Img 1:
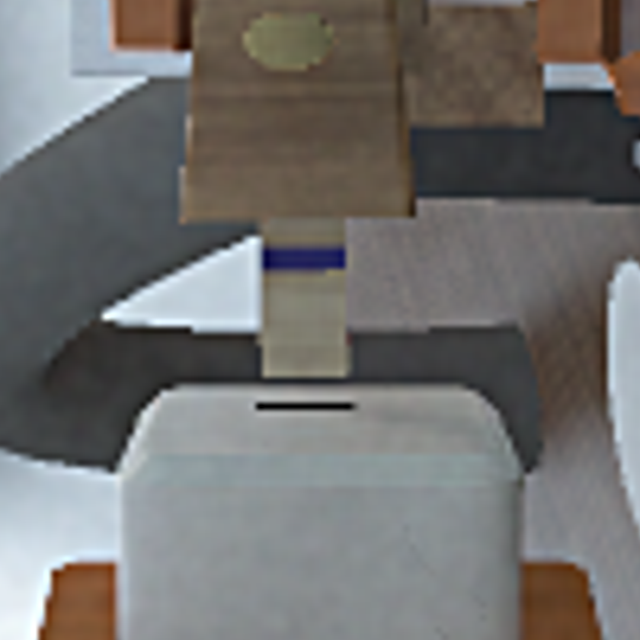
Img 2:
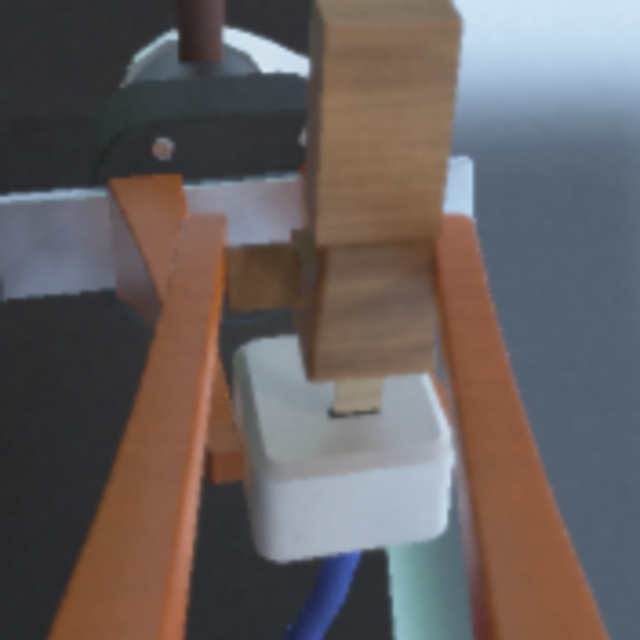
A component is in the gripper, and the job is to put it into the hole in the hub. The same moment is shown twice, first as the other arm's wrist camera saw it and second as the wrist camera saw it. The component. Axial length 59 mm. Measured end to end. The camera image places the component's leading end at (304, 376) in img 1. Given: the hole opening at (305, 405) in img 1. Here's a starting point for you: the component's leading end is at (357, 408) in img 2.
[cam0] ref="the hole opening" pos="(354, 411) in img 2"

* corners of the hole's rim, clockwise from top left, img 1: (256, 403), (354, 403), (354, 408), (255, 408)
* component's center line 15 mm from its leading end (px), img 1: (300, 168)
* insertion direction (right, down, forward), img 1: [0.00, 0.98, 0.20]
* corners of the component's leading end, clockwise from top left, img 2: (333, 408), (379, 403), (381, 409), (334, 413)
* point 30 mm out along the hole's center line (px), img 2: (360, 224)
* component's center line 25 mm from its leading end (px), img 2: (368, 256)
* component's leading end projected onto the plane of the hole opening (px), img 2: (356, 419)
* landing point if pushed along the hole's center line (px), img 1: (304, 402)
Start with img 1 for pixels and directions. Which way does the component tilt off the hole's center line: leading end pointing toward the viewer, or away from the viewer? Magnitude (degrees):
toward, 1.9 degrees
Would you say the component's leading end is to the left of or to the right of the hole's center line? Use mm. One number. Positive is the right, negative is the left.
0.0
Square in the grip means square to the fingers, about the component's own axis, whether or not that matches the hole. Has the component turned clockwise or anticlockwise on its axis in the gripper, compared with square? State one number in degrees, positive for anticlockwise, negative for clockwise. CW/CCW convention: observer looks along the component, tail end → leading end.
9.2
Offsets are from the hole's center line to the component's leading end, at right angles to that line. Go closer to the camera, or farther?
Closer.
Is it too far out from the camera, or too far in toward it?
Too far out from the camera, 1.5 mm.
